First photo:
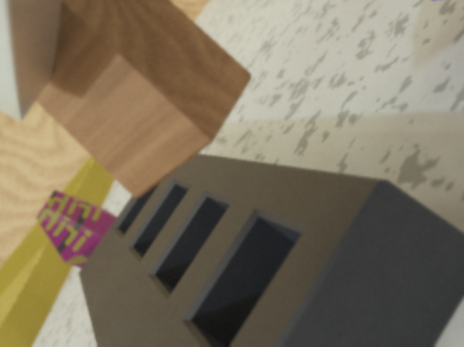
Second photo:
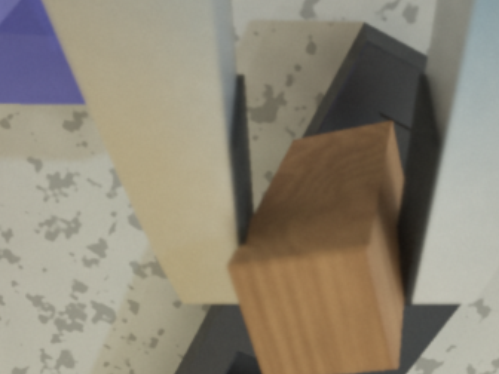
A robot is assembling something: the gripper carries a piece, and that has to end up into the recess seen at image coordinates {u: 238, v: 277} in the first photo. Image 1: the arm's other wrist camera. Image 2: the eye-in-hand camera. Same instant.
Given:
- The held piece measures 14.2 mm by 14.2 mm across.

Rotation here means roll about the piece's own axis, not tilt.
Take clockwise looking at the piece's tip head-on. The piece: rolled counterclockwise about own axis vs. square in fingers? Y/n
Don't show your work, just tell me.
No
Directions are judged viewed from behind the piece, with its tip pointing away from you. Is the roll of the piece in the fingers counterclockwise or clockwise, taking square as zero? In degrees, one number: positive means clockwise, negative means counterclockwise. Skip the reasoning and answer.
-14
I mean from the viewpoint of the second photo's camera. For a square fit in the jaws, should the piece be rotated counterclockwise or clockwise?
Clockwise
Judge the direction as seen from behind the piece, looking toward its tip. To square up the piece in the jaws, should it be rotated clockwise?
Yes
